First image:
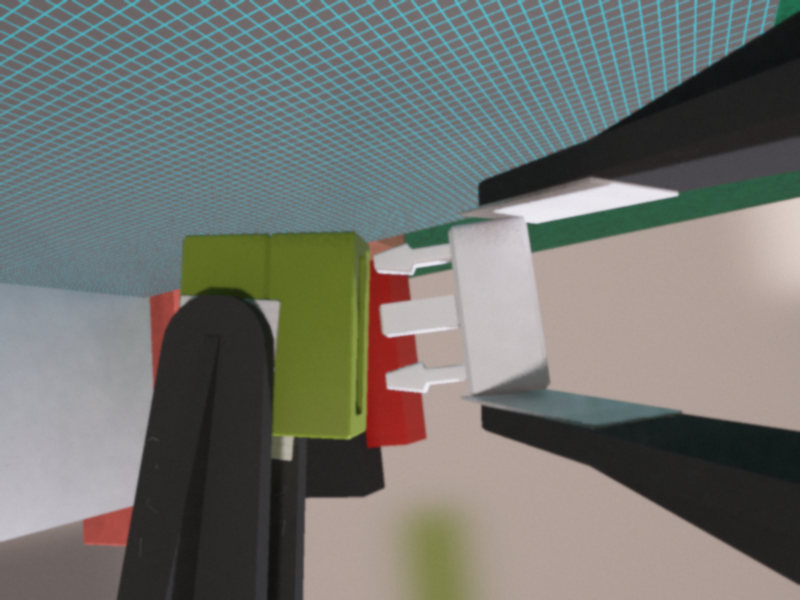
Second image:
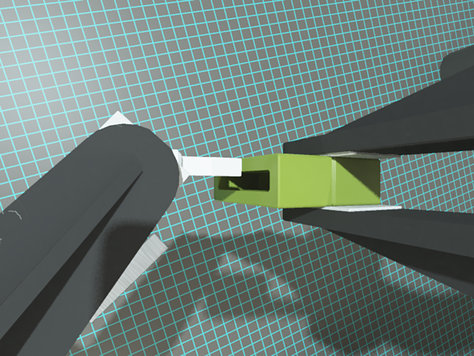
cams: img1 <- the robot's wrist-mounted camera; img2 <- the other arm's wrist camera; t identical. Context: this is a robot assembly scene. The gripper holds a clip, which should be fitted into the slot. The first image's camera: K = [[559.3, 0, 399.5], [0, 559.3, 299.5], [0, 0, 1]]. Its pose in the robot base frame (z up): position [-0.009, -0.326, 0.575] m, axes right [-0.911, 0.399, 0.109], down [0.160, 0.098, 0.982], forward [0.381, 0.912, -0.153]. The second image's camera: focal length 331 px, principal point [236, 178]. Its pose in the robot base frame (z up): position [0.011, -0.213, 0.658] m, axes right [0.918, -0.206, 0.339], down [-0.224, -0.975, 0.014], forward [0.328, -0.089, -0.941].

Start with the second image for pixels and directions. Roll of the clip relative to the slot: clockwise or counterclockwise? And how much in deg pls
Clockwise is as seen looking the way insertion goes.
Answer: clockwise, 3°
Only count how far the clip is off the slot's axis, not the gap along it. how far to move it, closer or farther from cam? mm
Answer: closer, 3.2 mm
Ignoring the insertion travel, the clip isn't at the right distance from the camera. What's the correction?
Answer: Bring it closer to the camera.
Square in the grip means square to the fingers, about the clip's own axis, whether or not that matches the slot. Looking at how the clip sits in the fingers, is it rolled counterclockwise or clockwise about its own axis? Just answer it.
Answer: clockwise
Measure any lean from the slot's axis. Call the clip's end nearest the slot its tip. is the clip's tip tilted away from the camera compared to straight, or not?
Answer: no
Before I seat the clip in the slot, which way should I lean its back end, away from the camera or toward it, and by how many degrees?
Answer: Toward the camera, by 8 degrees.
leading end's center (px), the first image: [382, 321]
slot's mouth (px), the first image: [360, 334]
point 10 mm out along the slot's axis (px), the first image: [408, 334]
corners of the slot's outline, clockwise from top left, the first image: [359, 253], [365, 258], [362, 413], [355, 416]
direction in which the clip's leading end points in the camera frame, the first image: [-0.98, 0.13, 0.15]
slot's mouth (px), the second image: [240, 181]
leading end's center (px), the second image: [225, 167]
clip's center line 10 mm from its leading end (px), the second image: [192, 166]
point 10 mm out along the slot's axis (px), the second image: [209, 180]
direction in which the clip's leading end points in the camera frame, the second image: [0.94, 0.01, 0.34]
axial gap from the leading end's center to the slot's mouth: 3.7 mm
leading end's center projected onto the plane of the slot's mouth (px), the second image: [235, 167]
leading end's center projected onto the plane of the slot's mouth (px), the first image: [365, 321]
